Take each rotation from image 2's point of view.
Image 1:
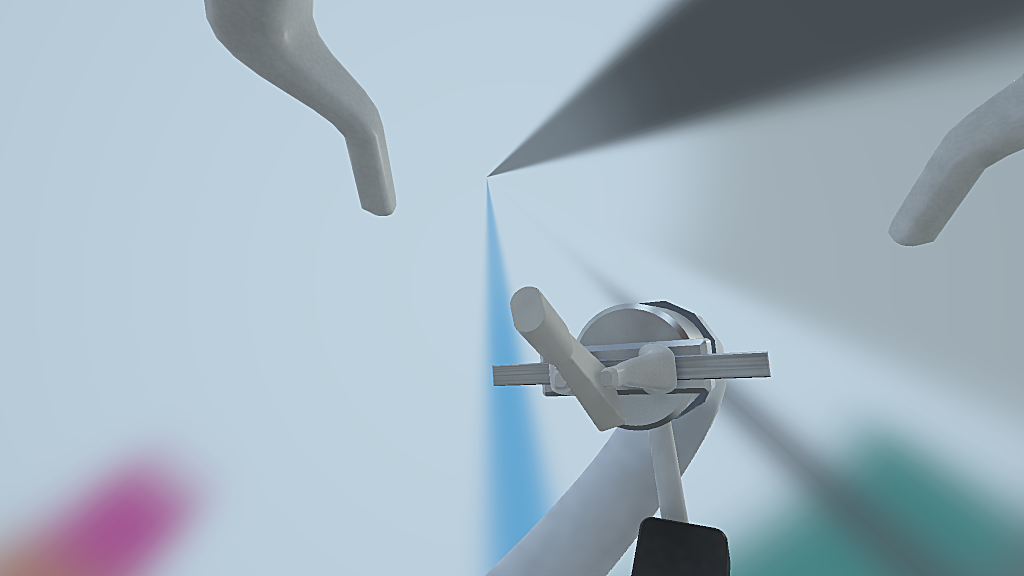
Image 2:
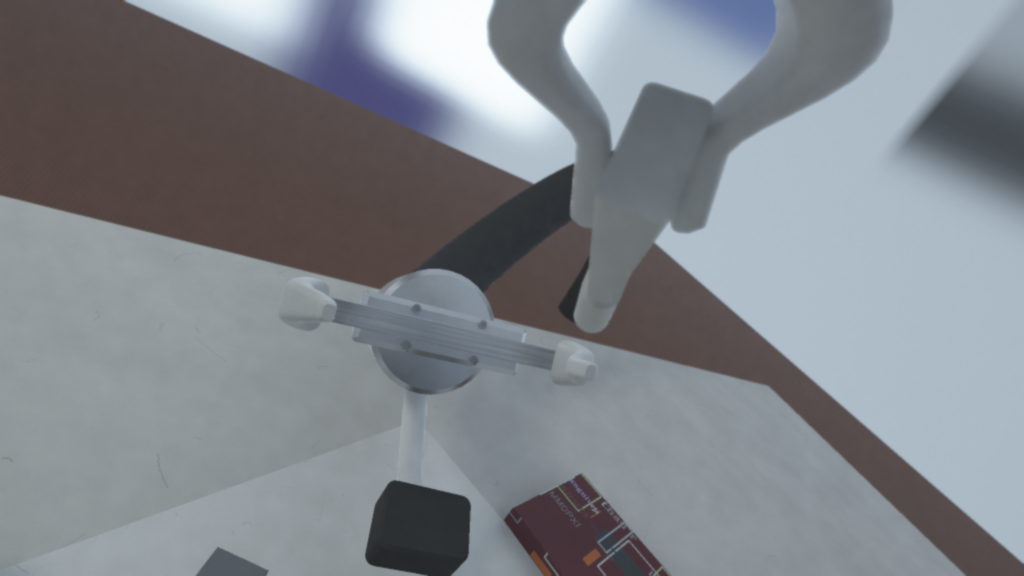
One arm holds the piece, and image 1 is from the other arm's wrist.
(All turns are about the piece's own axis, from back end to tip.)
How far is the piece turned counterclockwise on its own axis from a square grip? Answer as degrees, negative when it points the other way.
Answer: -19
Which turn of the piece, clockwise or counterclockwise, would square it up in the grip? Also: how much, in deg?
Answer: 19° counterclockwise
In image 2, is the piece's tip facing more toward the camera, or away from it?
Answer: Away
